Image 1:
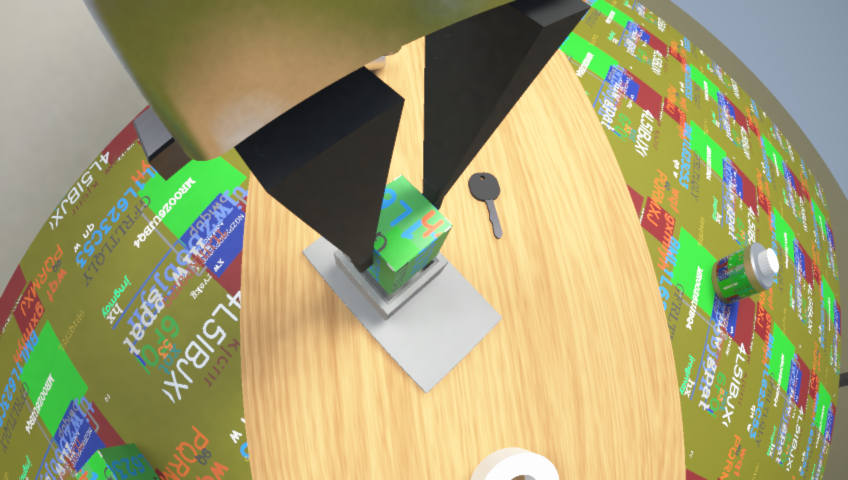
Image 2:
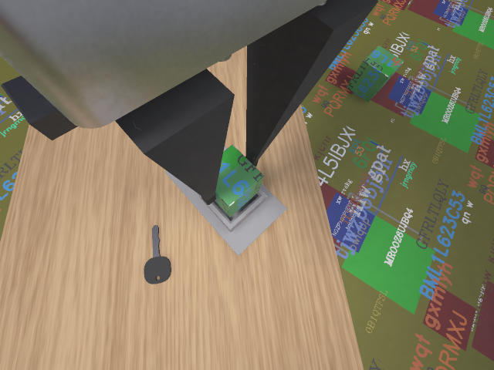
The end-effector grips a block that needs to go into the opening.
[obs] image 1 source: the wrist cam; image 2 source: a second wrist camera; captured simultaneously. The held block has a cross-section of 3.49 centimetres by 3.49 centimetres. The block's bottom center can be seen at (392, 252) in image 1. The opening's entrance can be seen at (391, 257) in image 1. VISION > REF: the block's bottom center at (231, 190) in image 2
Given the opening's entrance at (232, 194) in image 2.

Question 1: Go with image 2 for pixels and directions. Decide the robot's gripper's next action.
It's lined up and straight, so slide it straight in.

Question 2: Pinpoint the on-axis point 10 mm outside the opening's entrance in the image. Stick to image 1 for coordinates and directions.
(392, 251)

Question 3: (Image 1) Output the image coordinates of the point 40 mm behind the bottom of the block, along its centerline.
(398, 221)

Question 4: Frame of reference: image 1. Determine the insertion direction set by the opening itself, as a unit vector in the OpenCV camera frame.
[-0.15, 0.38, 0.91]

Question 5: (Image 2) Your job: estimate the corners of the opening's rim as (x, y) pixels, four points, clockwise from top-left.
(205, 192), (233, 169), (259, 195), (230, 221)

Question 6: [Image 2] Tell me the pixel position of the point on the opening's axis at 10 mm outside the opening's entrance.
(232, 190)

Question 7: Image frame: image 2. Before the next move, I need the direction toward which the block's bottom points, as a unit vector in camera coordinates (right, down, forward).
[-0.05, 0.32, 0.95]

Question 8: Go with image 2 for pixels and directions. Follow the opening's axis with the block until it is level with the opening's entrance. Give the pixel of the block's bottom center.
(232, 193)

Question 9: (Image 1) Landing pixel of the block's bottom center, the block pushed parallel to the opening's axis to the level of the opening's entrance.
(391, 258)
